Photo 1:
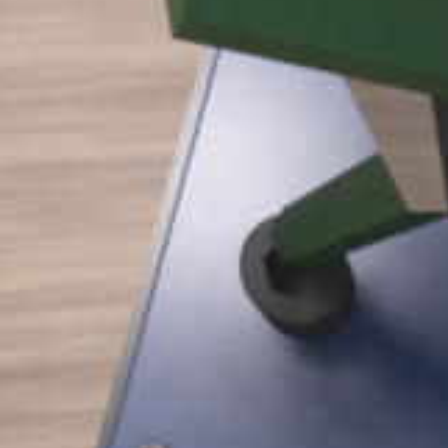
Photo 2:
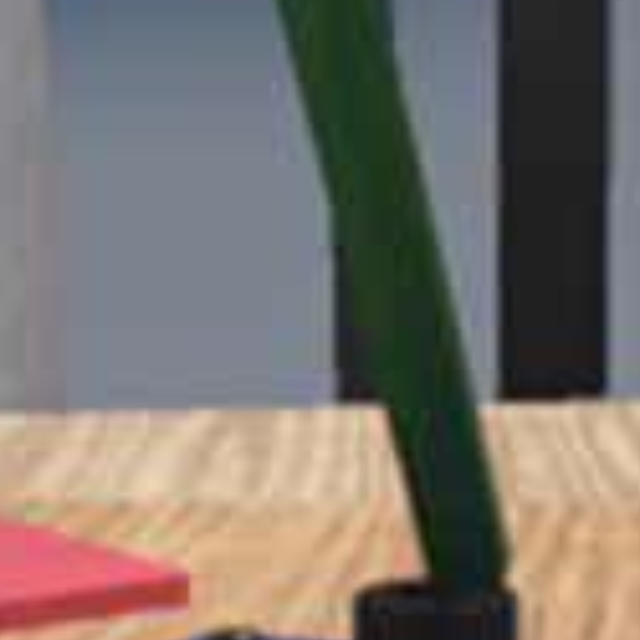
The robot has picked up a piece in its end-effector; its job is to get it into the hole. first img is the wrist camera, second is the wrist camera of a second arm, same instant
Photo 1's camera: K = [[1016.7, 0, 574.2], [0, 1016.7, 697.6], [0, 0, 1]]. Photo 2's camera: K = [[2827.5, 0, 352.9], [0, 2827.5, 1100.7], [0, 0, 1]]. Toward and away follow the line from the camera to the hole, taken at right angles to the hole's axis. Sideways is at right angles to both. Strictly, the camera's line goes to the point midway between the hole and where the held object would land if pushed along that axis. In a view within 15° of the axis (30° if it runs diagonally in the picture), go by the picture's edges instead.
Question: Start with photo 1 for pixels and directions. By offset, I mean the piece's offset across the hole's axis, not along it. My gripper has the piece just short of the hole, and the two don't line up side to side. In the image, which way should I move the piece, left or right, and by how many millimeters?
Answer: Left, 1.9 mm
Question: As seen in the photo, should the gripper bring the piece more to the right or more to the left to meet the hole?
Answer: It should bring it more to the left.
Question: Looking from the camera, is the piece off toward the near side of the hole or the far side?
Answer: Far side
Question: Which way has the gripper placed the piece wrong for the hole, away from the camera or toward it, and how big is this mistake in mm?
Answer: Away from the camera, 2.1 mm.
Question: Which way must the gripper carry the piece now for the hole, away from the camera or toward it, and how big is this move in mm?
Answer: Toward the camera, 2.1 mm.
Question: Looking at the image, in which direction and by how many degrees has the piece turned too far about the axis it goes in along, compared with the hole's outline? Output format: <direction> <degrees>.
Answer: counterclockwise 18
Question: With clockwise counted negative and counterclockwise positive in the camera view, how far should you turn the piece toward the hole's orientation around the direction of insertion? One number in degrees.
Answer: -18°
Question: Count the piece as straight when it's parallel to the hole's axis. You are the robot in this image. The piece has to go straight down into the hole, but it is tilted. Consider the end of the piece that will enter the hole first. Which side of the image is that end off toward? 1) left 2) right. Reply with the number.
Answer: 1
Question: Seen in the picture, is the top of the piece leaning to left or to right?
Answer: right
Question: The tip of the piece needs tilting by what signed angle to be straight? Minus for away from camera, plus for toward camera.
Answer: +19°
